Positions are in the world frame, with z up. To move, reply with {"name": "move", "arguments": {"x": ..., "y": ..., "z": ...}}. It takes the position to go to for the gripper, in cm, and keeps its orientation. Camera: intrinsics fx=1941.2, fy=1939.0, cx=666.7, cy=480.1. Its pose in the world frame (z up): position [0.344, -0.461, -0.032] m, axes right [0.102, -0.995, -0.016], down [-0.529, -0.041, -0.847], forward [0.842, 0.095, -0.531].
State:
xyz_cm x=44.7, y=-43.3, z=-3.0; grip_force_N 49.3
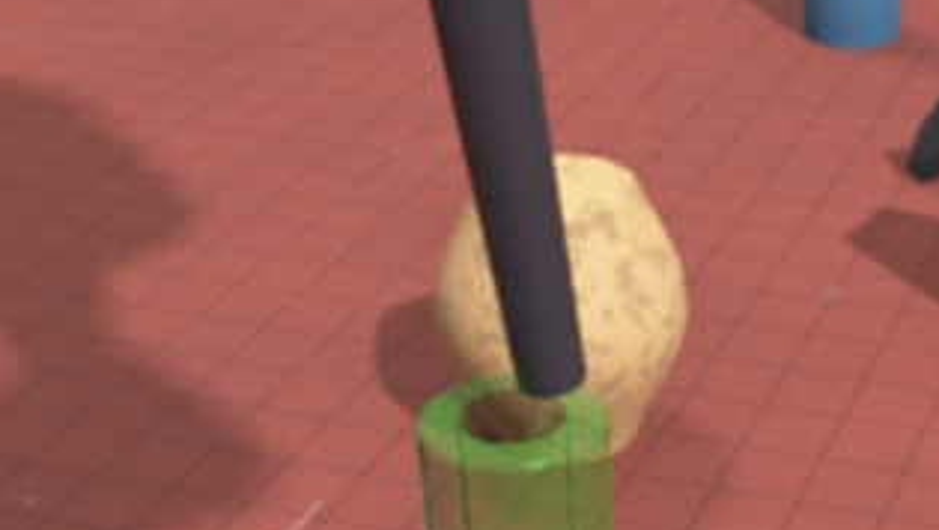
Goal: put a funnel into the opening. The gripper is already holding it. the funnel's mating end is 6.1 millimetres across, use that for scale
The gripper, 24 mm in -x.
{"name": "move", "arguments": {"x": 42.3, "y": -43.3, "z": -3.0}}
